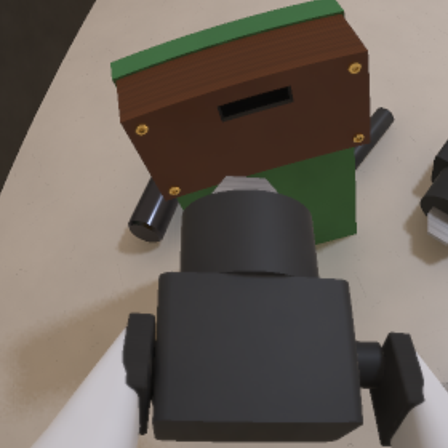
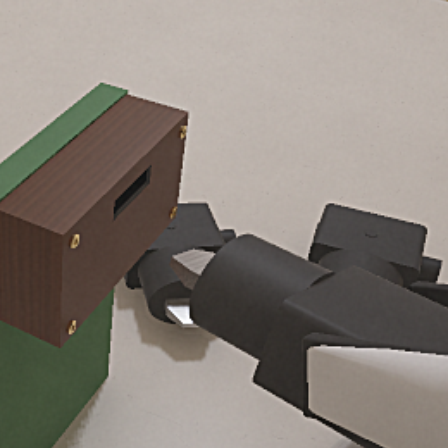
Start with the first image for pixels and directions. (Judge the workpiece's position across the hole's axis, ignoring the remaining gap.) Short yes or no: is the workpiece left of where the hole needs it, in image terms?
Yes
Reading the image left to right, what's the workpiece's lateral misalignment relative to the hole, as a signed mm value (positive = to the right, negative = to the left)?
-11.6 mm
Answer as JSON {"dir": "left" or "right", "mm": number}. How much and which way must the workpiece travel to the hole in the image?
{"dir": "right", "mm": 11.6}
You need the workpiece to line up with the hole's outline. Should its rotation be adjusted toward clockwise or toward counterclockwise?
It should be adjusted toward counterclockwise.
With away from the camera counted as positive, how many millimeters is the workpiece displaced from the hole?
9.1 mm
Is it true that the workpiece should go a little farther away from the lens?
No
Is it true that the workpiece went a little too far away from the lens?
Yes
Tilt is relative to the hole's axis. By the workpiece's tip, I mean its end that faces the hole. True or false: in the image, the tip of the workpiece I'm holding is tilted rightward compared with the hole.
True
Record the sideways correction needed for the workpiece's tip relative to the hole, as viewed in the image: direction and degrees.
Left, 10°
